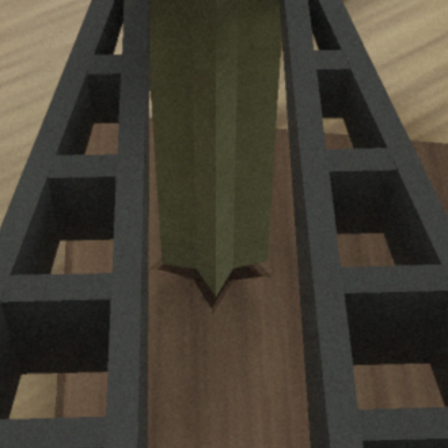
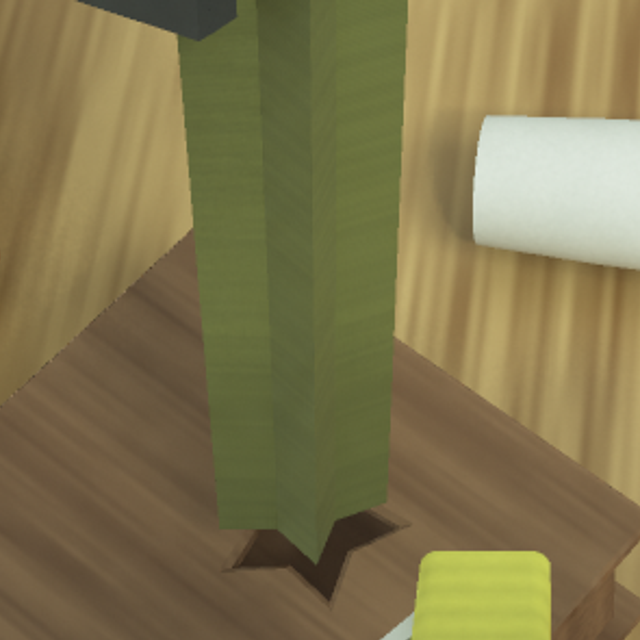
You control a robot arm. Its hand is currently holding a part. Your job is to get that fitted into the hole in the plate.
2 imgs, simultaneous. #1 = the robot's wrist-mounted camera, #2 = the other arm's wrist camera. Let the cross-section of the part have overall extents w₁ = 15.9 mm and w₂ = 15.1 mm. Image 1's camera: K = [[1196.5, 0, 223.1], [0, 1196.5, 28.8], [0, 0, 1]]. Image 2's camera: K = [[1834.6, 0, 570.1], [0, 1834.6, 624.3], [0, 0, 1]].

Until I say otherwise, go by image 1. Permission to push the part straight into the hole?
No. Tilt the part's rear end 9.9° right and 3.4° away from the camera, pivoting on its leading end. Move the part 0.08 cm away from the camera. Then push it straight in.
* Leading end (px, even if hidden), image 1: (214, 250)
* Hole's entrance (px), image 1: (210, 255)
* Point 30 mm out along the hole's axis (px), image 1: (250, 144)
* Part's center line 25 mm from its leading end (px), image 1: (214, 157)
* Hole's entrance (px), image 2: (309, 520)
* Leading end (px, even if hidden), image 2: (298, 500)
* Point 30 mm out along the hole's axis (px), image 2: (260, 346)
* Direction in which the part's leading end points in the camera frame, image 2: [-0.11, 0.54, 0.83]
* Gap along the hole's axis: 0.29 cm
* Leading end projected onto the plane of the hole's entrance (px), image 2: (303, 515)
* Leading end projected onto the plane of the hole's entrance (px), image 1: (210, 260)
